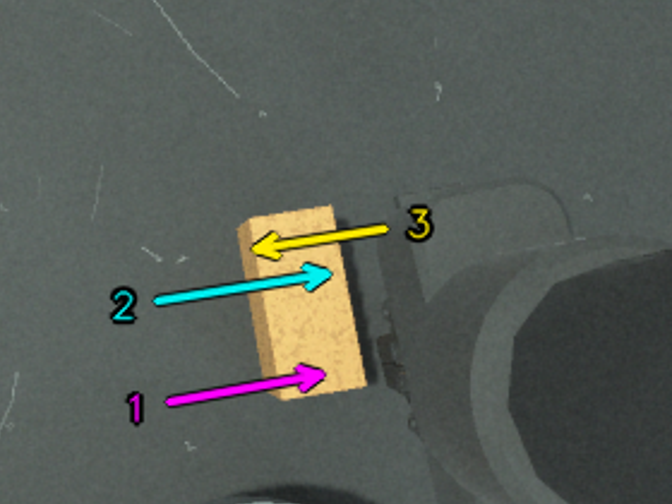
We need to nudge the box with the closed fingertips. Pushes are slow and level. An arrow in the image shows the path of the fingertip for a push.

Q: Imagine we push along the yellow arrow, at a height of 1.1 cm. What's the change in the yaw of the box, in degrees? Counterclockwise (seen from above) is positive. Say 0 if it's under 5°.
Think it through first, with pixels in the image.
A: The push goes from (384, 228) to (256, 249).
In the image, it goes mostly left.
The center of mass is at (296, 301). Projected to the push's height, it's at (292, 302).
The push's line passes above the center of mass.
Pushing left, above the center of mass, turns it counterclockwise.
Answer: 30
